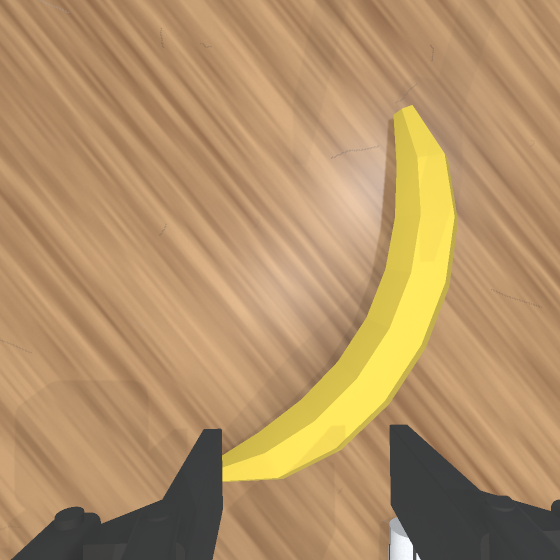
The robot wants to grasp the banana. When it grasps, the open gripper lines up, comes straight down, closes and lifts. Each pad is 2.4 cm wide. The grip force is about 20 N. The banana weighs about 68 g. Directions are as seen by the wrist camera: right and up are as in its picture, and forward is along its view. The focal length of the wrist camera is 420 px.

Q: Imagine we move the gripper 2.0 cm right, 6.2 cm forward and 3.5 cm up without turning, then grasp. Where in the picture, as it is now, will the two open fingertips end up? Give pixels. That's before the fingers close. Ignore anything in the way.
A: [287, 325] and [398, 323]

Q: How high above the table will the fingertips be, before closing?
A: 0.2 cm

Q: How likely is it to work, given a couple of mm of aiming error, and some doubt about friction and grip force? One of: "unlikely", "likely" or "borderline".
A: unlikely

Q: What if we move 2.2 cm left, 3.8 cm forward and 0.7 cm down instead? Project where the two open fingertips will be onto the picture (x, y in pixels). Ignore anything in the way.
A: [178, 442] and [306, 439]

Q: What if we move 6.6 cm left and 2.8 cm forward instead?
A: [46, 434] and [184, 431]
